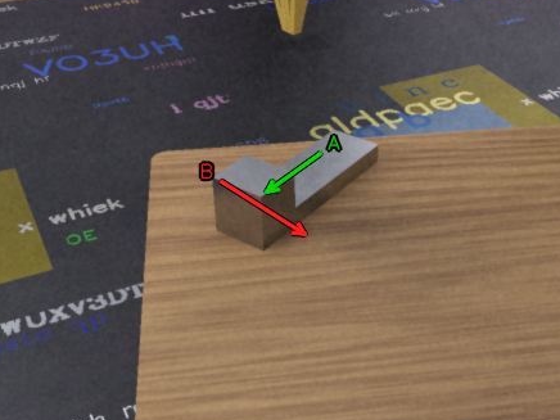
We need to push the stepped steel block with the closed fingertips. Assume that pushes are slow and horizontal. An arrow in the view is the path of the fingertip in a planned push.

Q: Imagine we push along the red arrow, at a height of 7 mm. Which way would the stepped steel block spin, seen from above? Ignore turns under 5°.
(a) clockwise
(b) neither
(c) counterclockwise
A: c
